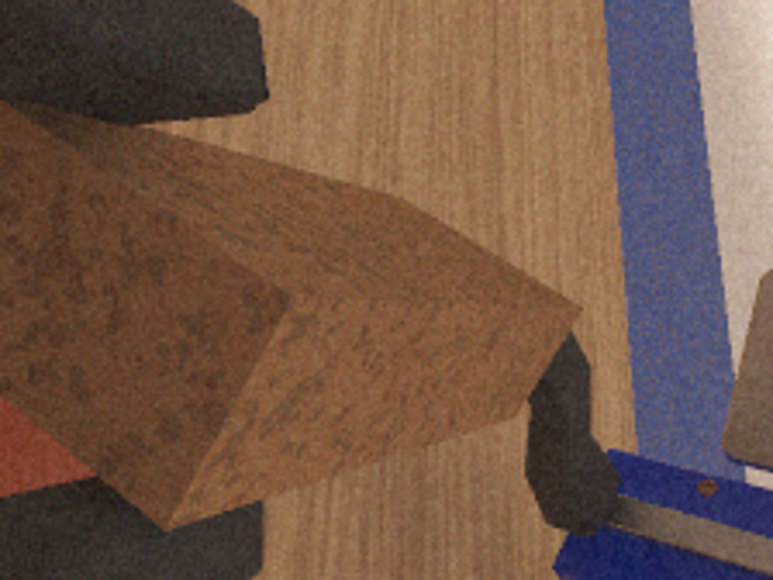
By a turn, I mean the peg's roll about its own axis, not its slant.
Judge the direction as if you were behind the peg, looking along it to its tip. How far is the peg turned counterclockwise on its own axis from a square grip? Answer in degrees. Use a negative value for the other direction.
-32
